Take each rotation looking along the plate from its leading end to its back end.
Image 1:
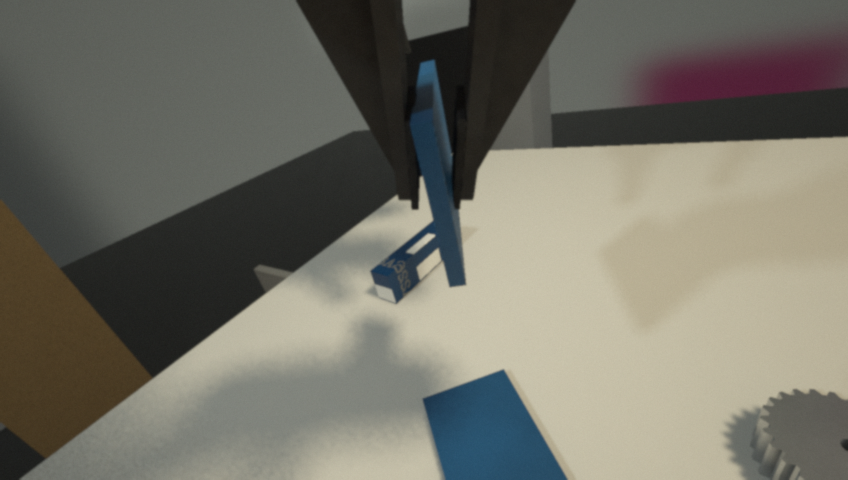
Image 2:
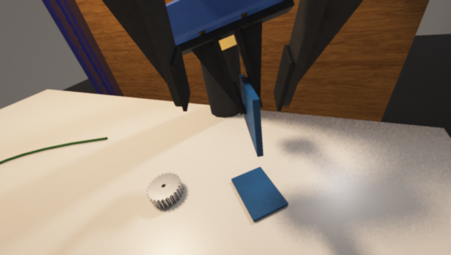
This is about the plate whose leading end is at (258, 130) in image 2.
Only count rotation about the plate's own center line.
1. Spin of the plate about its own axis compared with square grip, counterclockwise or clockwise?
Clockwise

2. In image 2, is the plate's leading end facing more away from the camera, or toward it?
Toward
